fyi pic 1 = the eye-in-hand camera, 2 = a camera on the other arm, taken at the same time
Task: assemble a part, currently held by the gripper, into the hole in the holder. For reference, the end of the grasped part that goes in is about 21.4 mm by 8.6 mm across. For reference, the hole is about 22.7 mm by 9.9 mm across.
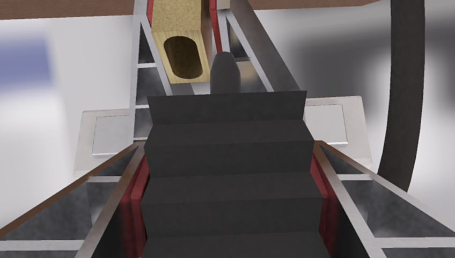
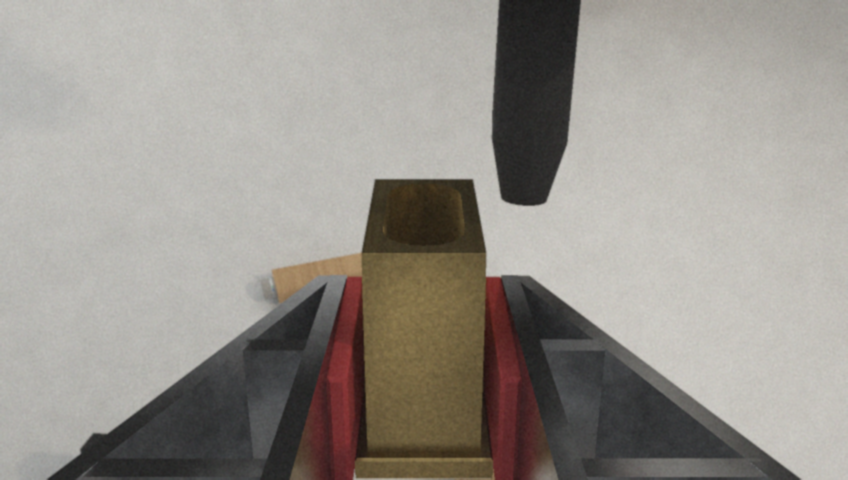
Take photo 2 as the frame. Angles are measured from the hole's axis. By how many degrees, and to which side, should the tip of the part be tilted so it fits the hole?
1.6° to the right
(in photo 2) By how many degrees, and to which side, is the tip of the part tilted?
1.6° to the left
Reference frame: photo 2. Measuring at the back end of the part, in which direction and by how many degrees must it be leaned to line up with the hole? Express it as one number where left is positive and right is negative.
+1.6°
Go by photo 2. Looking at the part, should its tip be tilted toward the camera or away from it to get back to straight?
away
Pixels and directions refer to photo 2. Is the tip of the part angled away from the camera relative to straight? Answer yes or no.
no
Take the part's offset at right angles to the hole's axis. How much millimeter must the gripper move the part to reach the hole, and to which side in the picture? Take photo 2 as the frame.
12.4 mm to the left
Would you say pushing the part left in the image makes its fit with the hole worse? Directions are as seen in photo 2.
No
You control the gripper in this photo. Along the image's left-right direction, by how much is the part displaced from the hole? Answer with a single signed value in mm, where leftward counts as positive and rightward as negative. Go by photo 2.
-12.4 mm
